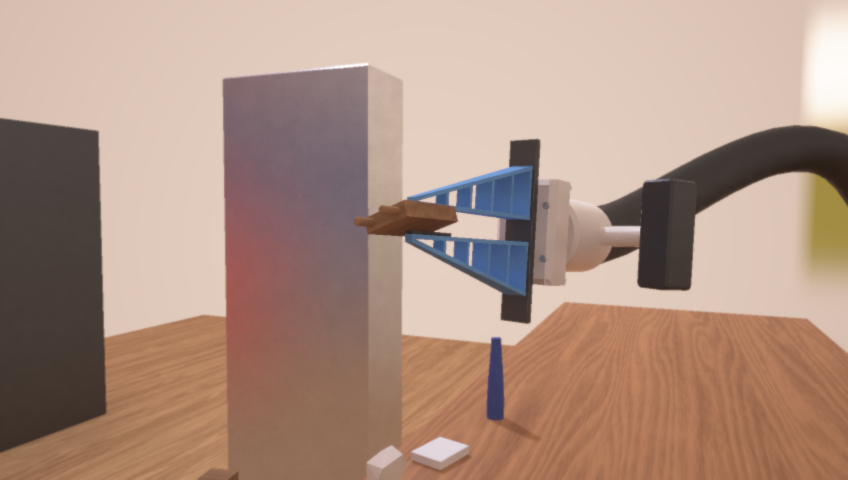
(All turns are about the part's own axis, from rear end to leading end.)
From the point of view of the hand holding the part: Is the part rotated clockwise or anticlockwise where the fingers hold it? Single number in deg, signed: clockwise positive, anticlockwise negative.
20
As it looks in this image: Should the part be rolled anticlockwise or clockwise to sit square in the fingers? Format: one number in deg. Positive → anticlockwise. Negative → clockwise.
-20
